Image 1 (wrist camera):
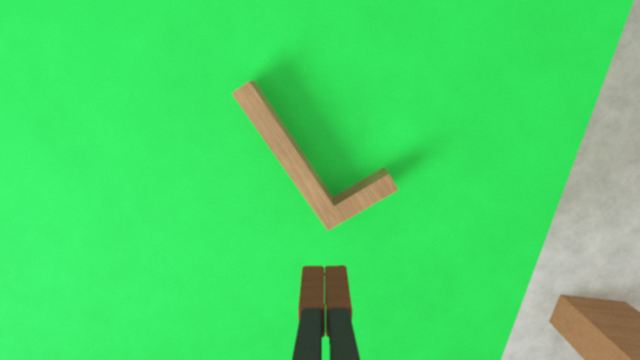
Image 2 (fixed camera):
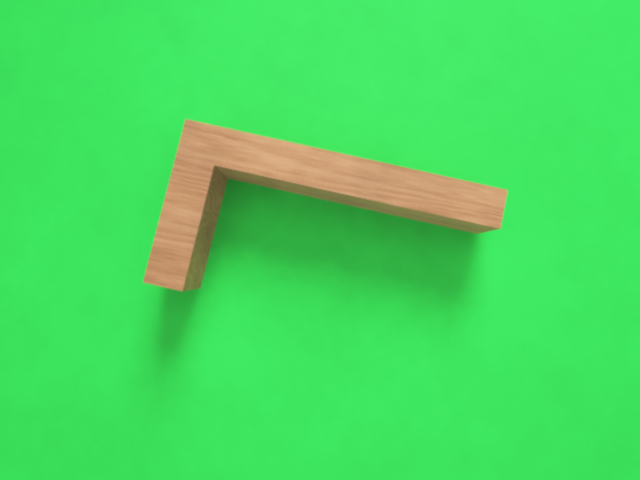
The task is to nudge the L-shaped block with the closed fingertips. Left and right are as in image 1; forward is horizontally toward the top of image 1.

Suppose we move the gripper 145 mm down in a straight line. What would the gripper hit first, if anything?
Nothing
